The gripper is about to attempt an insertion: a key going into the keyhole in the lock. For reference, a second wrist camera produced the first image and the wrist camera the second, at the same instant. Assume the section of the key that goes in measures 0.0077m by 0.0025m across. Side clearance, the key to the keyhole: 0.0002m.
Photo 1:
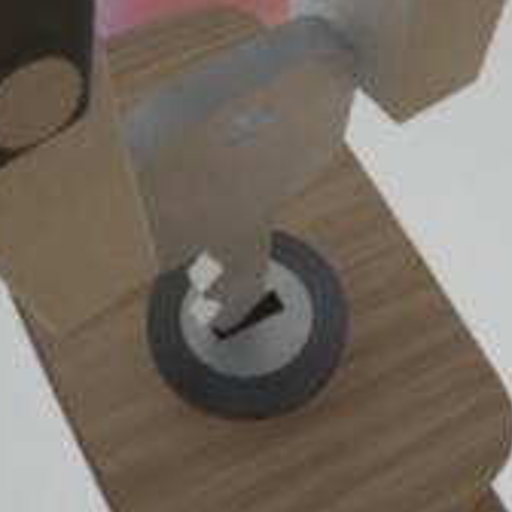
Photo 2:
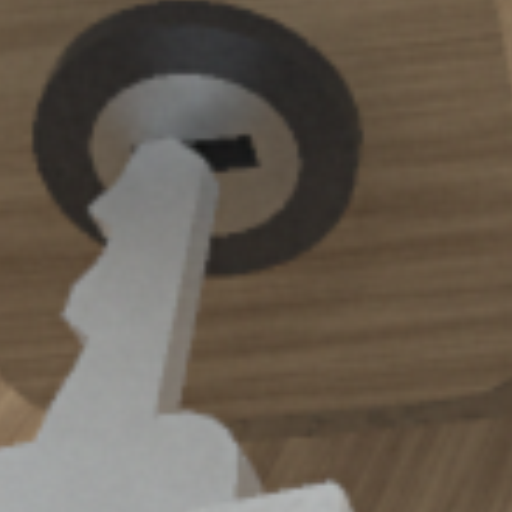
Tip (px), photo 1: (226, 316)
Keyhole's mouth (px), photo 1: (246, 315)
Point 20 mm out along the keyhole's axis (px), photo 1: (241, 217)
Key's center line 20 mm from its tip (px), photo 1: (228, 233)
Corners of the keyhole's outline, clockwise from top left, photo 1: (206, 321), (274, 288), (286, 309), (218, 342)
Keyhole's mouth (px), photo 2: (195, 157)
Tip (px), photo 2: (163, 153)
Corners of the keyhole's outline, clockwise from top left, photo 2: (131, 147), (250, 134), (260, 167), (142, 179)
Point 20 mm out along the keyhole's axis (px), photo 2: (135, 376)
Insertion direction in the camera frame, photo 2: [-0.01, -0.56, 0.83]
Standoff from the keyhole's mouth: 0 mm
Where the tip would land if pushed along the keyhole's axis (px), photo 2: (164, 151)
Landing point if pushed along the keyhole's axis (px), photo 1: (226, 317)

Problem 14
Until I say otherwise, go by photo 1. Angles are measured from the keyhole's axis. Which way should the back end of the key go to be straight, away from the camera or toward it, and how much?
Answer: Away from the camera, 4 degrees.

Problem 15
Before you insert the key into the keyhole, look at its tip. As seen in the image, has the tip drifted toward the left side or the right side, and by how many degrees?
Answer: The left side, 2 degrees

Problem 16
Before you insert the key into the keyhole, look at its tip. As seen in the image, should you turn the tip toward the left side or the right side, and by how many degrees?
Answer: The right side, 2 degrees

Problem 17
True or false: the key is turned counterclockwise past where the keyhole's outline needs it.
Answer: True

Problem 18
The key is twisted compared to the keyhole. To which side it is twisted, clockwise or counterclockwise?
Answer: Counterclockwise

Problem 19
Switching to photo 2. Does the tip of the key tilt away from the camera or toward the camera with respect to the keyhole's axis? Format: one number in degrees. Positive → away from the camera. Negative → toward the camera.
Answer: -4

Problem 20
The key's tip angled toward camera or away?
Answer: toward
